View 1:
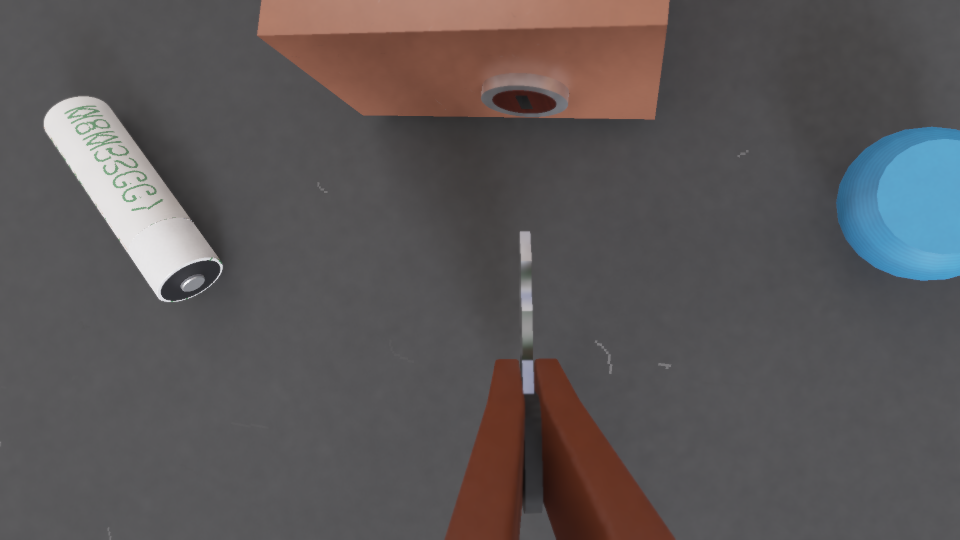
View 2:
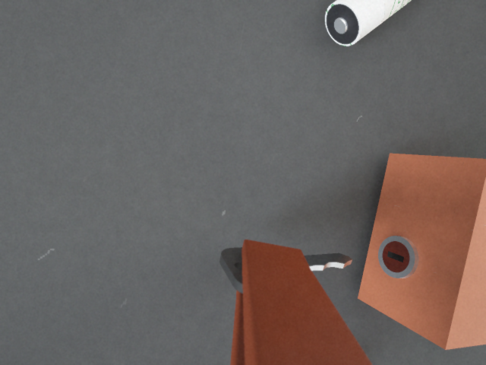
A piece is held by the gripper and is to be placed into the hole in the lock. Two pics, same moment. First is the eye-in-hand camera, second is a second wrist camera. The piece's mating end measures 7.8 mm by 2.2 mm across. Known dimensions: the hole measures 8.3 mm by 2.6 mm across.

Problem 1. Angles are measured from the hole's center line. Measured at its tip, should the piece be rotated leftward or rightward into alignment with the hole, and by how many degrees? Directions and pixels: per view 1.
Rightward, 6°
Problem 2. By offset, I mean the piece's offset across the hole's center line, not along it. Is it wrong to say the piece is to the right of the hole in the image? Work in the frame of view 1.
No
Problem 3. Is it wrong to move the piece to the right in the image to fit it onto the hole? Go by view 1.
Yes
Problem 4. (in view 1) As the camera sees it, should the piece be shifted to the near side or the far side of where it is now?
the far side
